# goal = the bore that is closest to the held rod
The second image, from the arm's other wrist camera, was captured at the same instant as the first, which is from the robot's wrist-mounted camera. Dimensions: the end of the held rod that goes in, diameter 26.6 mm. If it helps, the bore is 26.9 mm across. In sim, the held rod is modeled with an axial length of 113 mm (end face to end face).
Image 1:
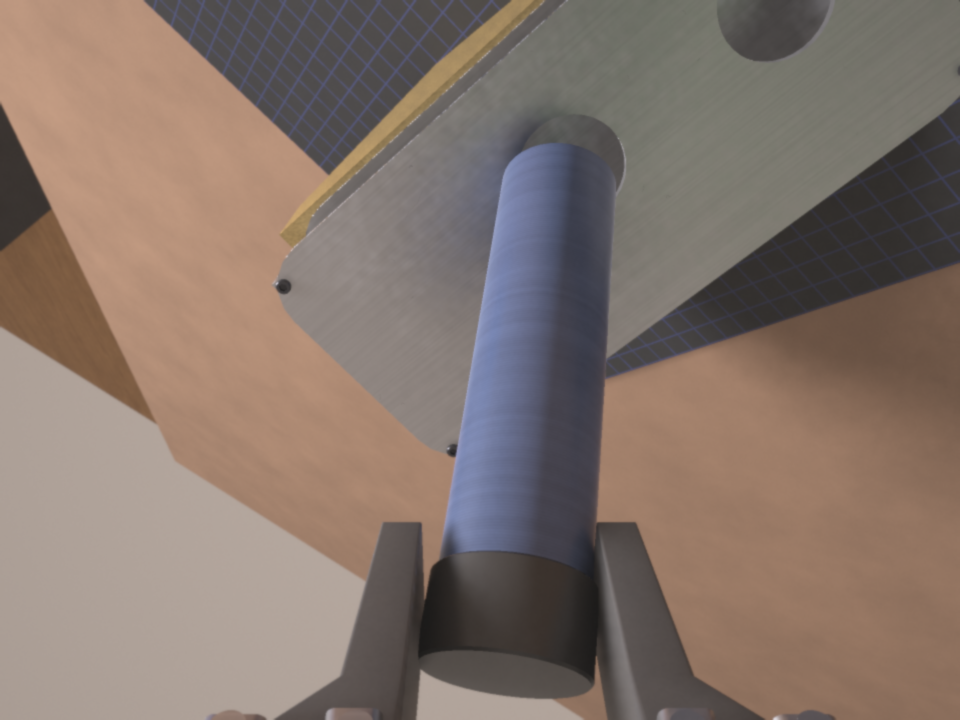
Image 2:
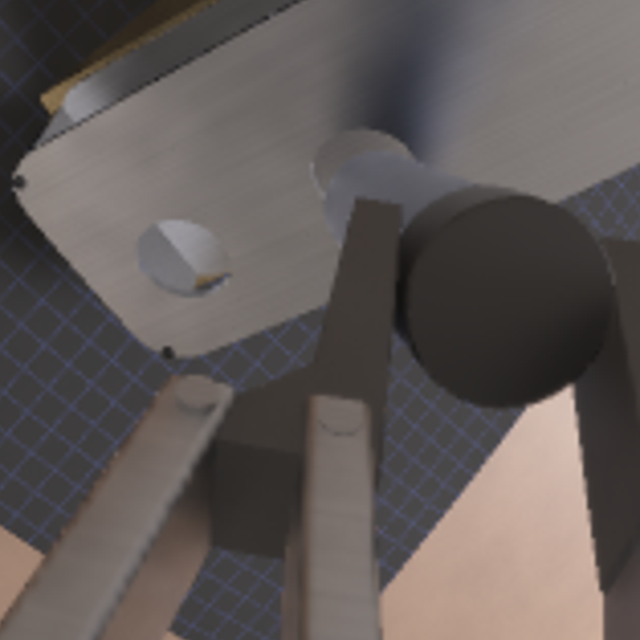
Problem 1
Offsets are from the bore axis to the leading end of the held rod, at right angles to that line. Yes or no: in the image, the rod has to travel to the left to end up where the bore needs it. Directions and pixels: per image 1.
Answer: No
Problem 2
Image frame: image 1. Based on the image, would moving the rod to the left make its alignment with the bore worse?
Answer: Yes
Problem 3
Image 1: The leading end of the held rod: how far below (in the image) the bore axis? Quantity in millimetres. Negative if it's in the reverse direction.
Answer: -0.1
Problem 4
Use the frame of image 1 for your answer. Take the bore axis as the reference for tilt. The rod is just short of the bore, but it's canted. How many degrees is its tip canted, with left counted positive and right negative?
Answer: -7.6°
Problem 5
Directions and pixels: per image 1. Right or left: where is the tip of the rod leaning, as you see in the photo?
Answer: right
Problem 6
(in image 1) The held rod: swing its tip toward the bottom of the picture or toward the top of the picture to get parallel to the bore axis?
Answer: down
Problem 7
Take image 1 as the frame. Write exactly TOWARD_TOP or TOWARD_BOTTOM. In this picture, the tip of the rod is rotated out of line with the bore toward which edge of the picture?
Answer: TOWARD_TOP
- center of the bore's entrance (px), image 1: [572, 169]
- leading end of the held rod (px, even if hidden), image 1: [559, 181]
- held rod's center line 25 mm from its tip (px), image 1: [550, 261]
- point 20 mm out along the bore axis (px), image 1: [580, 190]
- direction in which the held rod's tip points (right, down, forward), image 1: [0.13, -0.82, 0.55]
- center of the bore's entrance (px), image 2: [365, 175]
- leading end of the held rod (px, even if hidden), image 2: [378, 205]
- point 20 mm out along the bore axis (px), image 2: [358, 221]
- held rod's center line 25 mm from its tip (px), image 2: [396, 218]
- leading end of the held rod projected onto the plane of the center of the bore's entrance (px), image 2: [381, 178]
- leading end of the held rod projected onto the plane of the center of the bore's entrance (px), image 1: [555, 169]
